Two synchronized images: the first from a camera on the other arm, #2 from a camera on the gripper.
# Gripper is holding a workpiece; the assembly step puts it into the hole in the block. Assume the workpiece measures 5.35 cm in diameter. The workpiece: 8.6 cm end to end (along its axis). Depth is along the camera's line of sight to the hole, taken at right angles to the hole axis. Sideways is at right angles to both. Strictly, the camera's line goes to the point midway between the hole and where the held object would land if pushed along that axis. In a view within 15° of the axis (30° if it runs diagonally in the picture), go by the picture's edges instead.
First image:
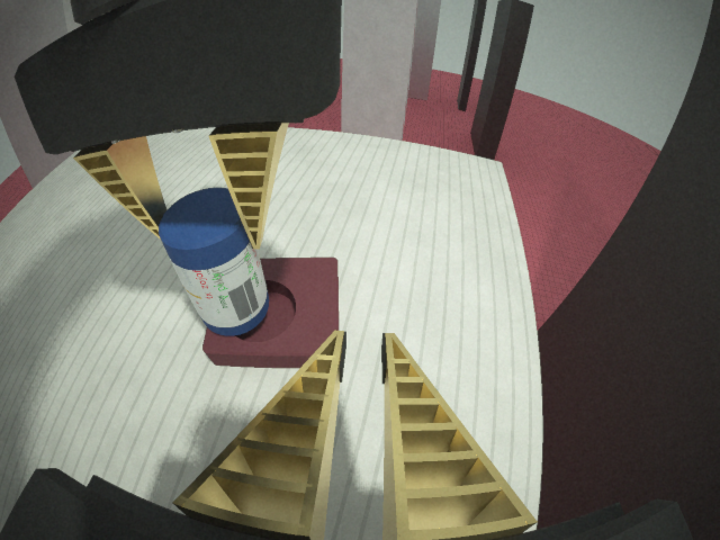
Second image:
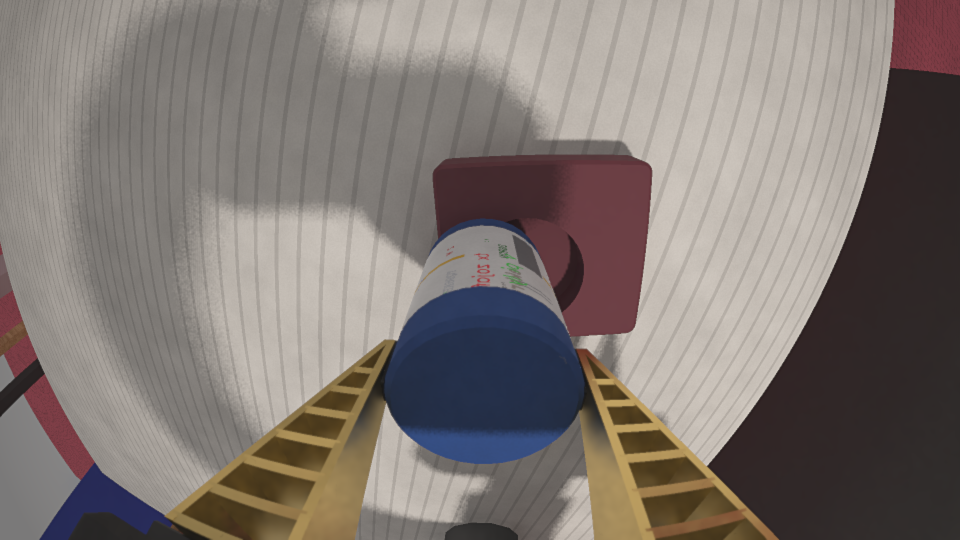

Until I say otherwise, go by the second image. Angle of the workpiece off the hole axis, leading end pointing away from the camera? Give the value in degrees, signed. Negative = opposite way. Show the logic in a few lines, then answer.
If it were straight, the workpiece would be seen about 25° from end-on
It's seen about 24° from end-on
Its rear end leans 25 - 24 = 1° toward the camera, so its leading end points away from the camera
Answer: 1
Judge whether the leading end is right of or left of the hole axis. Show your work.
Leading end at (484, 273), hole at (526, 275)
Gap along the axis ≈ 1.1 mm
Pushed straight in, it lands at (484, 272)
Its miss has a component of 41.9 px left
Scale that way ≈ 2.17 px/mm
Offset = 41.9 / 2.17 = 19.3 mm
Answer: left
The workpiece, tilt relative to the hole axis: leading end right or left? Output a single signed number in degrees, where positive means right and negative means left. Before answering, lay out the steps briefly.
Leading end at (484, 273)
50 mm back along its center line: (484, 332)
If it were straight, that would be at (479, 334)
The difference has a component of 4.9 px right
At about 2.93 px/mm, that's 4.9 / 2.93 = 1.7 mm
Its rear end leans asin(1.7 / 50) = 2° that way, so its leading end points left
Answer: -2
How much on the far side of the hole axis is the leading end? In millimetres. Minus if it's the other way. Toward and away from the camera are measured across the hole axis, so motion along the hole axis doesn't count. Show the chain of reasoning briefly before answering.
The second image: leading end at (484, 273), hole at (526, 275)
The first image: leading end at (234, 305), hole at (259, 309)
Let g be the gap along the axis, d the offset away from the second image's camera, and s the offset to the right in the second image
s ≈ -19.3 mm
In the second image it looks -3.7 mm out along the axis: 0.43 g + 0.9 d + 0.12 s = -3.7
In the first image it looks 8.6 mm out along the axis: 0.59 g - 0.73 d - 0.33 s = 8.6
Solving: g = 1.2 mm, d = -2.1 mm
Answer: -2.1
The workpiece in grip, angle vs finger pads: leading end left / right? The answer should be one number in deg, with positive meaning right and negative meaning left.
-2
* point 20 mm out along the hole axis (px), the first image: (253, 292)
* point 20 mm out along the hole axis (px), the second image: (529, 295)
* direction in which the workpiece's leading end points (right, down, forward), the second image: [0.01, -0.39, 0.92]
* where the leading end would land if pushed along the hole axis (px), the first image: (235, 306)
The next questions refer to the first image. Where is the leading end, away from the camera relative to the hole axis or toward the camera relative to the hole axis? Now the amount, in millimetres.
away, 10.8 mm
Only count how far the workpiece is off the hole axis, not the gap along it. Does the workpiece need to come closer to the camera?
Yes.
